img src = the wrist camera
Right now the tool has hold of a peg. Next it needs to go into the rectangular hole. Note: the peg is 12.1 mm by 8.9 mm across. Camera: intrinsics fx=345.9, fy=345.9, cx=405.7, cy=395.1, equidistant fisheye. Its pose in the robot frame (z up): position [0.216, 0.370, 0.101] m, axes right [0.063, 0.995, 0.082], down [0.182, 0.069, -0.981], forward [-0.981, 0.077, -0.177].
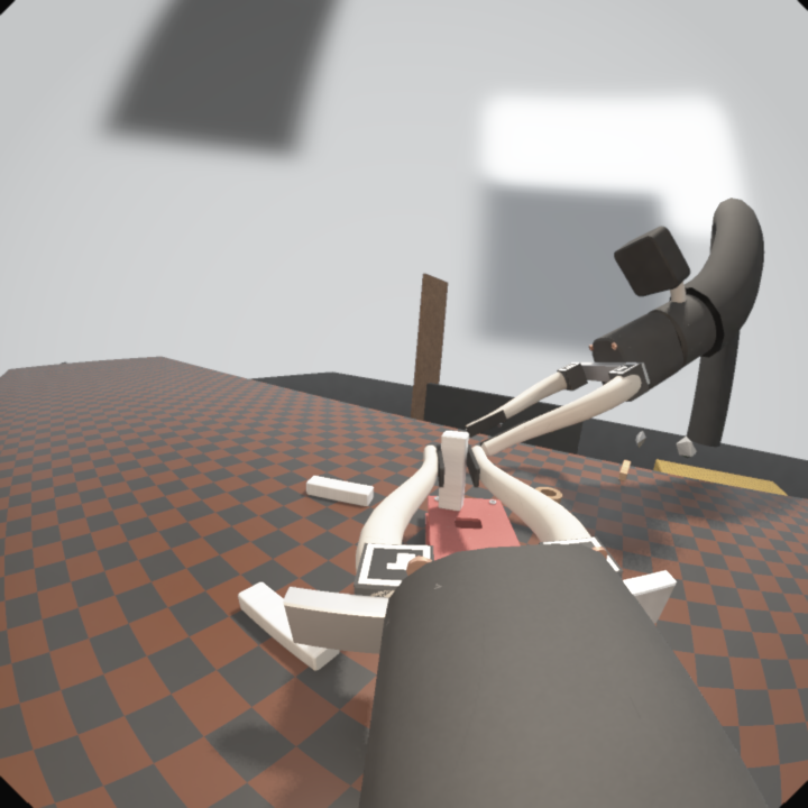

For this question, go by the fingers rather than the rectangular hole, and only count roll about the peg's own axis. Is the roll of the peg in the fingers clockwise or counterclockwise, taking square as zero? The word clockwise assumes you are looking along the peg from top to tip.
clockwise

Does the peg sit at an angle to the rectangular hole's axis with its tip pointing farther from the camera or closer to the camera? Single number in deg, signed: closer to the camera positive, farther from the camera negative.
-1.0

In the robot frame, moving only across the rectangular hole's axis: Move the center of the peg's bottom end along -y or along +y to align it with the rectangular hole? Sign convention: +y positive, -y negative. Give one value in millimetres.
7

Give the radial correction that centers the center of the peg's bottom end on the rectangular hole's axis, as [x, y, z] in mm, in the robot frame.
[13.4, 6.8, 0.0]

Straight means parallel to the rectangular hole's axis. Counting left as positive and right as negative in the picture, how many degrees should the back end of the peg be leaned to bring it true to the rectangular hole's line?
-3.7°

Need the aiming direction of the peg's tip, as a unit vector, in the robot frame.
[0.00, 0.07, -1.00]

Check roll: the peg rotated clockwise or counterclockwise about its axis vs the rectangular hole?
clockwise

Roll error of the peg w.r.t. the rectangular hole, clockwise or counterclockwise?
clockwise

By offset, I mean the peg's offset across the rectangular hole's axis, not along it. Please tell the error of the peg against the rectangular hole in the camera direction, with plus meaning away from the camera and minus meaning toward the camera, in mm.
+11 mm

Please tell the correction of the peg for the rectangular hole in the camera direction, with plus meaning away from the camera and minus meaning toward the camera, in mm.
-11 mm

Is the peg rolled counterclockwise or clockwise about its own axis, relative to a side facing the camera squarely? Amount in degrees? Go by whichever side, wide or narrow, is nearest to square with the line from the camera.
11.7° clockwise

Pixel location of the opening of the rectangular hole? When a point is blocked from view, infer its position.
(468, 523)

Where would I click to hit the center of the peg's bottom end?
(450, 506)

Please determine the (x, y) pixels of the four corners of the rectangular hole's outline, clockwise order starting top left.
(453, 517), (480, 518), (483, 529), (455, 528)

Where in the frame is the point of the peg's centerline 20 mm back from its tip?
(453, 471)

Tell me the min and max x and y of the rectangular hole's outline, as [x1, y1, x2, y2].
[453, 517, 483, 529]

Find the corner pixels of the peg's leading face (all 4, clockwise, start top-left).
(442, 501), (462, 504), (459, 511), (438, 508)

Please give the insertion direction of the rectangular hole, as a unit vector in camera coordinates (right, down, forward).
[-0.08, 0.98, 0.18]

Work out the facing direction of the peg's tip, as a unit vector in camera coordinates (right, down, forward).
[-0.02, 0.98, 0.18]

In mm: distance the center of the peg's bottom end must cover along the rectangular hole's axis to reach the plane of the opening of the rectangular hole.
2 mm

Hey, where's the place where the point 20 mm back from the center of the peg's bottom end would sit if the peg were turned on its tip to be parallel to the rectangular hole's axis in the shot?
(455, 471)

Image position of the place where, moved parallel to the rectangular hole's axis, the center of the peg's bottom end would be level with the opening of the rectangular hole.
(450, 510)
